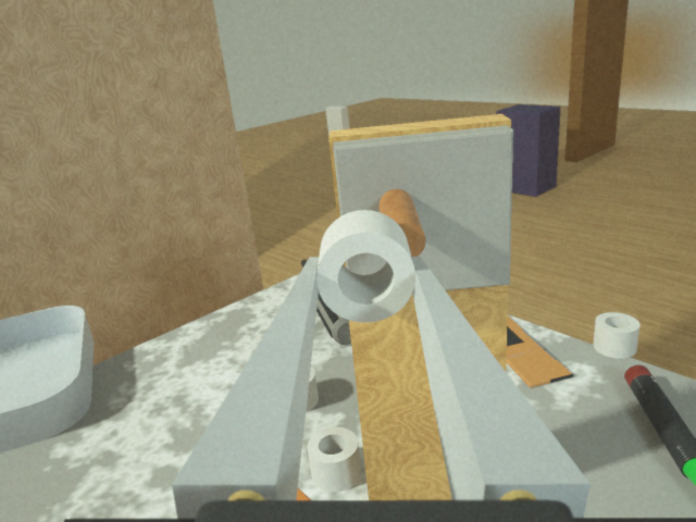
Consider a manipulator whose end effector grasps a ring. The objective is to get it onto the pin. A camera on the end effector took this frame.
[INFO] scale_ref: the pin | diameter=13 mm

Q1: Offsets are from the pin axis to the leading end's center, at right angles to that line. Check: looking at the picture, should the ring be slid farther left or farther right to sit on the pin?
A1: Farther right

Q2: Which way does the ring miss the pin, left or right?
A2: left
